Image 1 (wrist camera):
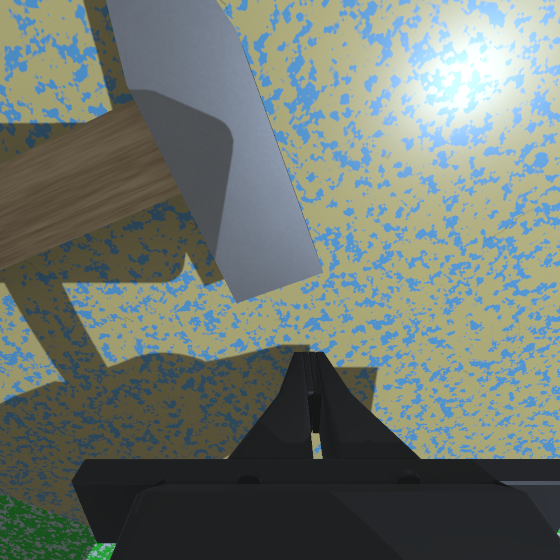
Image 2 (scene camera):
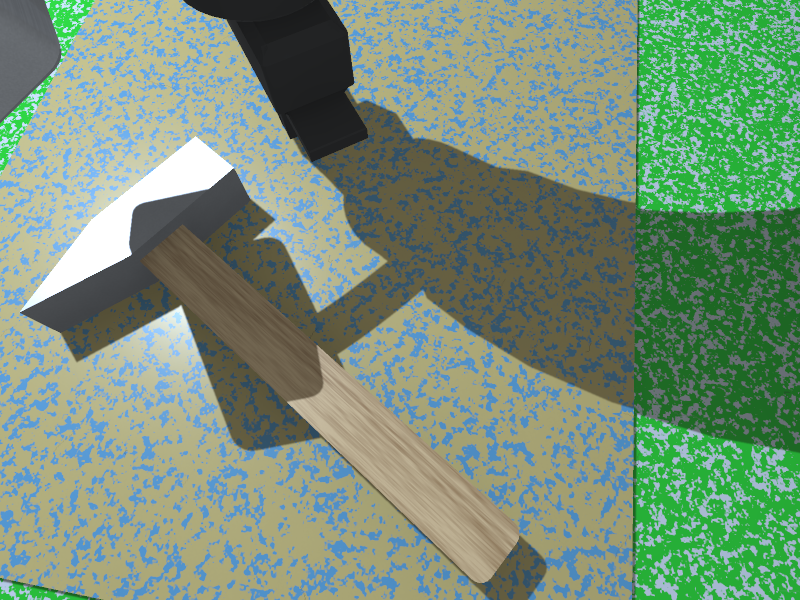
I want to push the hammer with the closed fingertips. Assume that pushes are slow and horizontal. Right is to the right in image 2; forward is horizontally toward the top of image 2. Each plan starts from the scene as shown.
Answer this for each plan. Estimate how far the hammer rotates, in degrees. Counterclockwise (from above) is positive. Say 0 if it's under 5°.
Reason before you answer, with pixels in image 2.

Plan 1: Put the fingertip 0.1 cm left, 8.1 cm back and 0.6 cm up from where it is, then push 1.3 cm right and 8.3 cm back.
Center of mass: (171, 242)
Path: (284, 273) to (301, 484)
Looking along the push, its line passes 4.7 cm left of the center of mass.
Pushing on the left turns it clockwise.
Answer: -22

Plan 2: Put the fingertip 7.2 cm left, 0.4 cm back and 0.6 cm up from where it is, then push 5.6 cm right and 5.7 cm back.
Center of mass: (171, 242)
Path: (146, 125) to (254, 231)
Looking along the push, its line passes 2.8 cm left of the center of mass.
Pushing on the left turns it clockwise.
Answer: -51

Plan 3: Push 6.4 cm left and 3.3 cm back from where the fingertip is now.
Center of mass: (171, 242)
Path: (303, 125) to (160, 184)
Looking along the push, its line passes 3.5 cm right of the center of mass.
Pushing on the right turns it counterclockwise.
Answer: 25

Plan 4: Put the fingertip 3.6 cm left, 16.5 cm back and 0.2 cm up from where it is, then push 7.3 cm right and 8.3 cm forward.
Center of mass: (171, 242)
Path: (173, 491) to (379, 280)
Looking along the push, its line passes 7.8 cm right of the center of mass.
Pushing on the right turns it counterclockwise.
Answer: 41

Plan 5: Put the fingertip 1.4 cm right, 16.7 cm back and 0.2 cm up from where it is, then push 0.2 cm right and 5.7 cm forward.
Center of mass: (171, 242)
Path: (308, 495) to (323, 343)
Looking along the push, its line passes 6.9 cm right of the center of mass.
Pushing on the right turns it counterclockwise.
Answer: 22
